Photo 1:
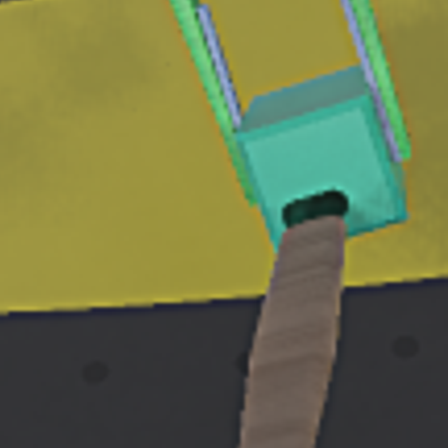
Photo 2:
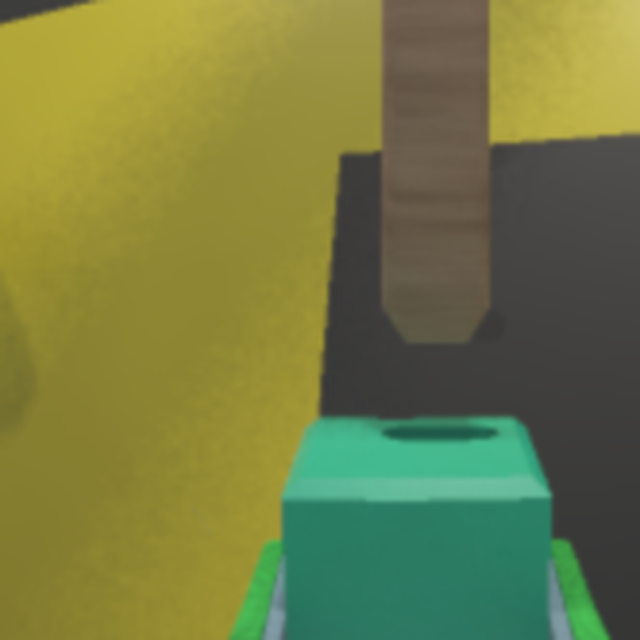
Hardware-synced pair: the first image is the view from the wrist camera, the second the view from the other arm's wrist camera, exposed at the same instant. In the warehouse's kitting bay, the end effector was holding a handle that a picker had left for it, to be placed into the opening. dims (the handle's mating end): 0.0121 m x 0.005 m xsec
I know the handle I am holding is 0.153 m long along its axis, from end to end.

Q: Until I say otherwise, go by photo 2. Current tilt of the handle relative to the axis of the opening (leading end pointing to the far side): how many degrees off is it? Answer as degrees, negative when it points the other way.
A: 0

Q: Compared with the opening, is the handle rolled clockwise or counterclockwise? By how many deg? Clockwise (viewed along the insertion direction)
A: 0°

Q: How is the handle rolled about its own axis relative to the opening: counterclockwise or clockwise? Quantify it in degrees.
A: 0°

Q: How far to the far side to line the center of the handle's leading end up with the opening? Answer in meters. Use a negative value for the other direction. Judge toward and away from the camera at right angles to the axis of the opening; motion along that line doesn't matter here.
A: 0.0000

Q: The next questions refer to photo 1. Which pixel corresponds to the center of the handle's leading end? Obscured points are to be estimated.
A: (314, 227)

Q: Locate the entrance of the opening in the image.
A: (315, 210)

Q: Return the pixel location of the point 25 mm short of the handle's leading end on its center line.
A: (306, 275)

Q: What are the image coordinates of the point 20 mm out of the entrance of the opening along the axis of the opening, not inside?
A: (309, 244)

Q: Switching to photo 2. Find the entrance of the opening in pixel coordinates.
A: (440, 433)

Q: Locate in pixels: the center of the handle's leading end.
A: (436, 340)

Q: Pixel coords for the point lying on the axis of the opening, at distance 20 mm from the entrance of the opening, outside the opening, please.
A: (440, 262)

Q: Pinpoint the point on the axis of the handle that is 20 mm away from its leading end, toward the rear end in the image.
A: (436, 164)

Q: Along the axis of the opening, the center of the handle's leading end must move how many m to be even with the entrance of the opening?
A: 0.0110 m

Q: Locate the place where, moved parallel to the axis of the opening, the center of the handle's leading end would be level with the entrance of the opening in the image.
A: (436, 433)

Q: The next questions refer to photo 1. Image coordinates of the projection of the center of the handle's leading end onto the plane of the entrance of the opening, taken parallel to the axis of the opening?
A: (317, 209)

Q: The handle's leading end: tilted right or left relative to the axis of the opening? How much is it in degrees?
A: 0°
